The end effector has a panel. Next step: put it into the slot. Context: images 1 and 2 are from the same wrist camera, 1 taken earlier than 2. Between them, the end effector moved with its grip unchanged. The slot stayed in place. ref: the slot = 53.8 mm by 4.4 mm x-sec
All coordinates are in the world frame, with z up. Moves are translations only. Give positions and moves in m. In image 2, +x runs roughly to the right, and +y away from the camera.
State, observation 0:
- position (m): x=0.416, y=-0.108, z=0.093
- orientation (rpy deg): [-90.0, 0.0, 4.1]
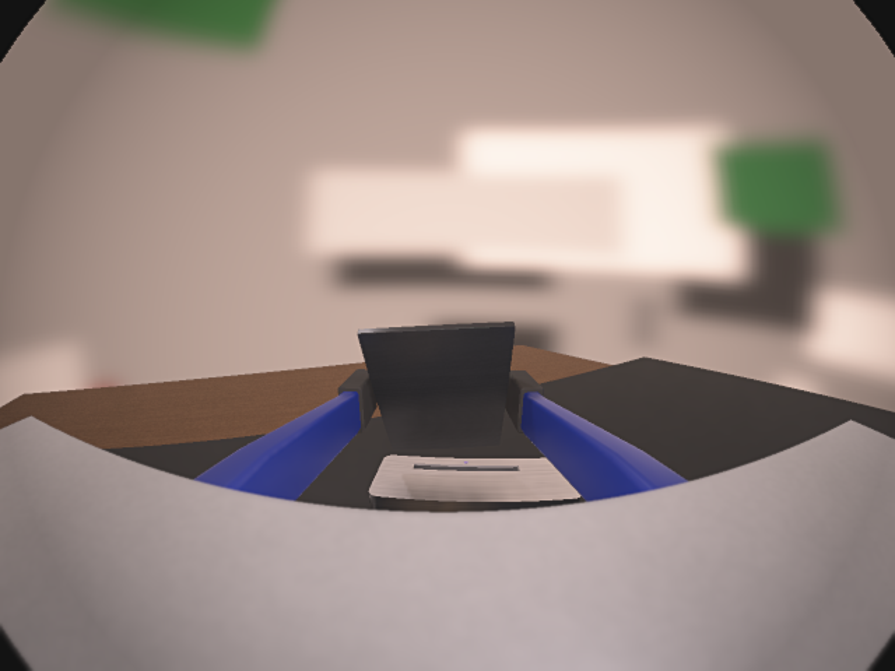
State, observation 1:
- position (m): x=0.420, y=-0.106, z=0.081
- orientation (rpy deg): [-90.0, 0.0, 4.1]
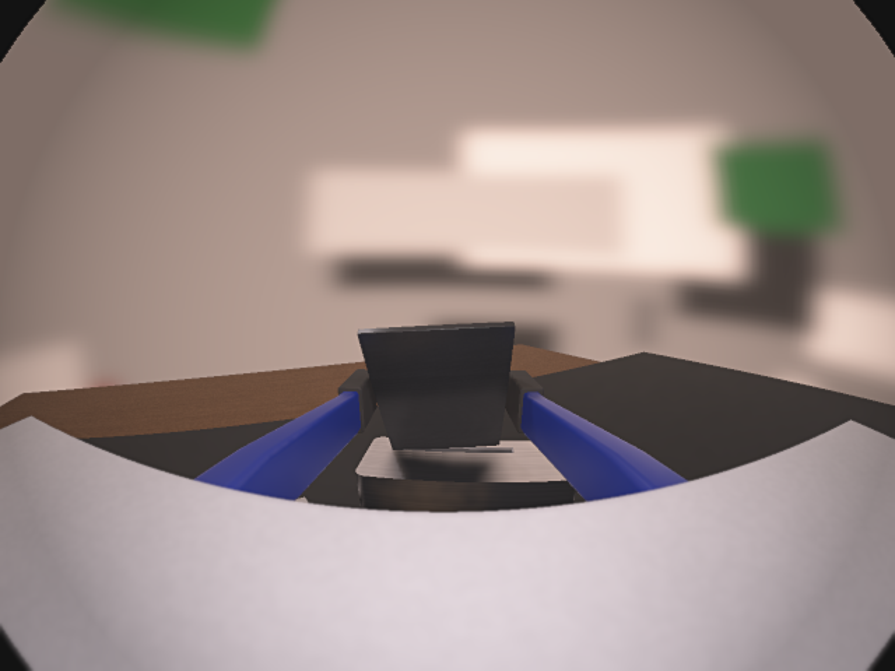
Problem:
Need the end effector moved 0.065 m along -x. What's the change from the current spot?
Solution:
x=-0.065, y=0.000, z=0.000
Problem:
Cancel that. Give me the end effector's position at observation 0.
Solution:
x=0.416, y=-0.108, z=0.093
